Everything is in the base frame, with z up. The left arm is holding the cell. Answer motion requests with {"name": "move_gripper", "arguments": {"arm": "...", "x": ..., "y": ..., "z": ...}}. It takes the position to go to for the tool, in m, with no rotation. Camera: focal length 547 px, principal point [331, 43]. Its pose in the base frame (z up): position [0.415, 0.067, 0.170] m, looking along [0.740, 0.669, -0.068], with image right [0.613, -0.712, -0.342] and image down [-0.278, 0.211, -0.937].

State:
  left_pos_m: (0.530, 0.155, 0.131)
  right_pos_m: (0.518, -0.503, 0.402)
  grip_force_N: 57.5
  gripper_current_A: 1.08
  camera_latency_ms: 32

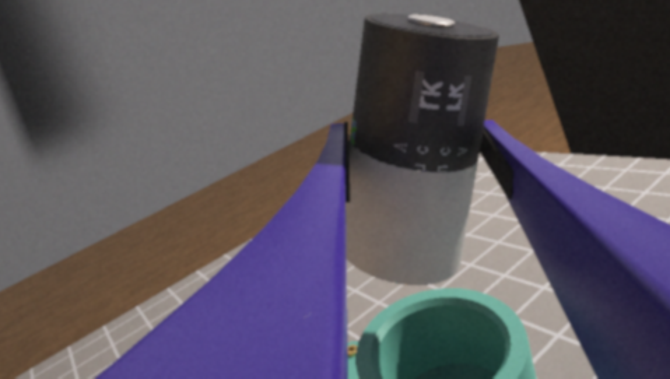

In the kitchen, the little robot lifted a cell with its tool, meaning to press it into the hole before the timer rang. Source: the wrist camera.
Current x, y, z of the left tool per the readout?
(0.530, 0.155, 0.131)
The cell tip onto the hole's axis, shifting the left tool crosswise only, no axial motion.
{"name": "move_gripper", "arguments": {"arm": "left", "x": 0.527, "y": 0.147, "z": 0.130}}
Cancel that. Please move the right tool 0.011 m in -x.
{"name": "move_gripper", "arguments": {"arm": "right", "x": 0.507, "y": -0.503, "z": 0.402}}
